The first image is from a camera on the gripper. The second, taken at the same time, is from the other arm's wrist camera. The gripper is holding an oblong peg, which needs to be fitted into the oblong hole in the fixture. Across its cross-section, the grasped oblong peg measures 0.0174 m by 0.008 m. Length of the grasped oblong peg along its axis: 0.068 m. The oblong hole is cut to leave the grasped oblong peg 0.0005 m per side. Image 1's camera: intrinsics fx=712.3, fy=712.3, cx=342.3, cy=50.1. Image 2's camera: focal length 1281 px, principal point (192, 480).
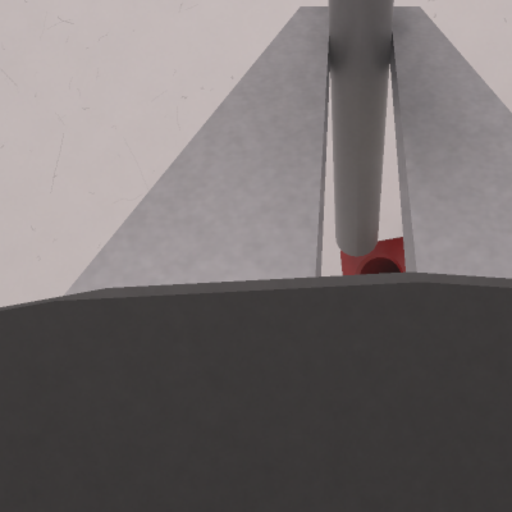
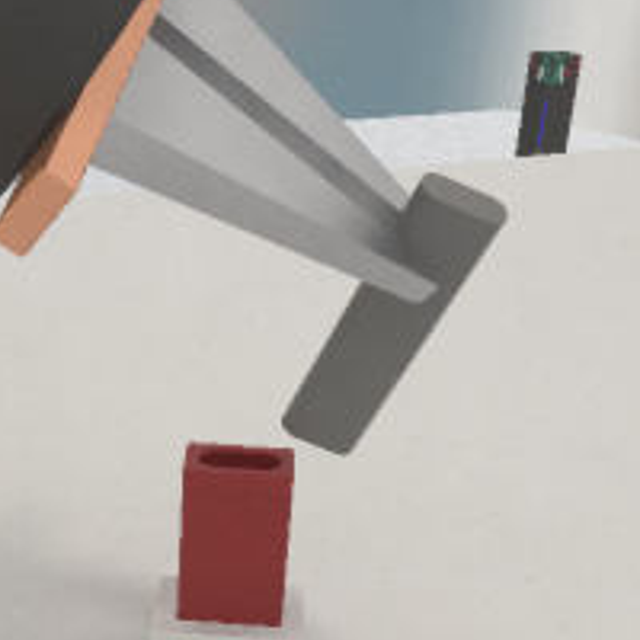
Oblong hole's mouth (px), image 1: (382, 306)
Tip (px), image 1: (356, 213)
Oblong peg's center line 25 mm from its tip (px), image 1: (358, 140)
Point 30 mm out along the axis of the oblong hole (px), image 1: (317, 303)
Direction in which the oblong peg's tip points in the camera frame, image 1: [0.01, 0.66, 0.75]
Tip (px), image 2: (317, 433)
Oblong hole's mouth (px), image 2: (239, 458)
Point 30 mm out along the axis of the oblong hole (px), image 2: (247, 330)
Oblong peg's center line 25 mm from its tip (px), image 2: (365, 357)
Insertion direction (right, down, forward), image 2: [-0.04, 0.90, 0.43]
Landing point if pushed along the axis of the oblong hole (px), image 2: (314, 463)
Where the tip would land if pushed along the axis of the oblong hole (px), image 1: (370, 218)
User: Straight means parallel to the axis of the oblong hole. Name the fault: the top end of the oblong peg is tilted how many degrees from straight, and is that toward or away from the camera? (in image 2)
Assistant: 24.0 degrees toward the camera
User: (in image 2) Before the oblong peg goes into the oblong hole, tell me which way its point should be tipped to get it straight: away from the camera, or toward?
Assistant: Toward
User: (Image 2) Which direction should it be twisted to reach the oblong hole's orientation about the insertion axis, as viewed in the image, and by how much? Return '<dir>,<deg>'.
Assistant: counterclockwise,4.0
